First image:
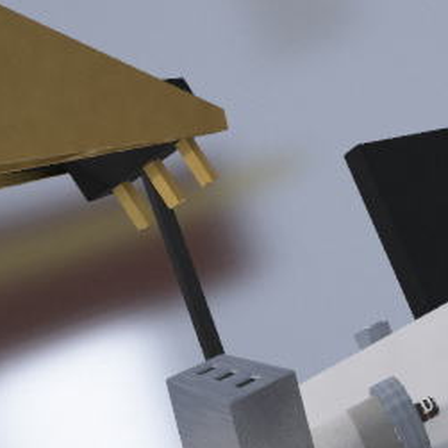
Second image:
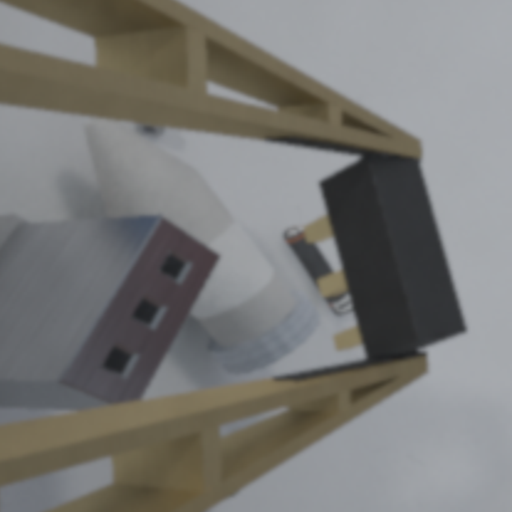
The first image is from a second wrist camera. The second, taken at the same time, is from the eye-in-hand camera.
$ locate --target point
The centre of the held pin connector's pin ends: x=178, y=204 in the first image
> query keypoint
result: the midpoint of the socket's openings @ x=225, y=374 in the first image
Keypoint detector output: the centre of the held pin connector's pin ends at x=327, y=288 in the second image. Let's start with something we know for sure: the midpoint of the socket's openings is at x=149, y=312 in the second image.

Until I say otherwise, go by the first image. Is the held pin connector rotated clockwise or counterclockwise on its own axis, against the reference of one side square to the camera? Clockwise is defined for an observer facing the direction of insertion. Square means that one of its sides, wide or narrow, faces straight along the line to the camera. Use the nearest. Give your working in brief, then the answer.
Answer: Across its leading end, its midline runs from x=142, y=228 to x=215, y=178
Square to the camera, that would run from x=130, y=233 to x=223, y=177
So it's rolled about 35° clockwise
=> clockwise

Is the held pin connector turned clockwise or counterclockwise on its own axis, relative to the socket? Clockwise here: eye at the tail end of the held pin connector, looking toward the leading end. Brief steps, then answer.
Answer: Across its leading end, its midline runs from x=142, y=228 to x=215, y=178
Matched to the socket, that would run from x=164, y=216 to x=194, y=189
So it's rolled about 33° counterclockwise
=> counterclockwise

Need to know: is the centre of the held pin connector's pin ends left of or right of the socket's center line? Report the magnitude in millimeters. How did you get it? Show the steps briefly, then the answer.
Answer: Leading end at x=178, y=204, socket at x=225, y=374
Gap along the axis ≈ 45.9 mm
Pushed straight in, it lands at x=220, y=369
Its miss has a component of 3.7 px left
Scale that way ≈ 4.04 px/mm
Offset = 3.7 / 4.04 = 0.9 mm
=> left, 0.9 mm

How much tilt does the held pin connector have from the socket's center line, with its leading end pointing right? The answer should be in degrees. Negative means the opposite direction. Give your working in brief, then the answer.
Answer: Leading end at x=178, y=204
10 mm back along its center line: x=157, y=173
If it were straight, that would be at x=169, y=168
The difference has a component of 12.1 px left
At about 3.95 px/mm, that's 12.1 / 3.95 = 3.1 mm
Its tail end leans asin(3.1 / 10) = 18° that way, so its leading end points right
=> 18

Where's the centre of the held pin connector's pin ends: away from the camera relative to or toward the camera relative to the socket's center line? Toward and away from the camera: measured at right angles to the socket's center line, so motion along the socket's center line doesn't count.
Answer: away
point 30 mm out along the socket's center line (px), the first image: x=196, y=262
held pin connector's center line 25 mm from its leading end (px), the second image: x=408, y=250
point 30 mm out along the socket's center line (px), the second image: x=251, y=310
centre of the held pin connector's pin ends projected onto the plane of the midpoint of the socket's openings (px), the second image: x=167, y=291
